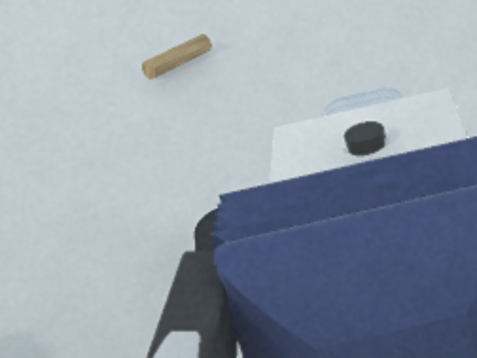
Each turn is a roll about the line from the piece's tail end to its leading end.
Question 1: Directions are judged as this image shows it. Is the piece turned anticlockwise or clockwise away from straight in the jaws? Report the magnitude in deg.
12° anticlockwise

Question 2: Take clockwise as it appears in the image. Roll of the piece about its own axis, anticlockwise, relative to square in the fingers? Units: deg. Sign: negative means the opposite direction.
12

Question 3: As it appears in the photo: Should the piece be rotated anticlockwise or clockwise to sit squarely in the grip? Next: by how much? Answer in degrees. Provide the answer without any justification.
12° clockwise

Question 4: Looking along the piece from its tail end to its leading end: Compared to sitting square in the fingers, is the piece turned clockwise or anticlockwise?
Anticlockwise
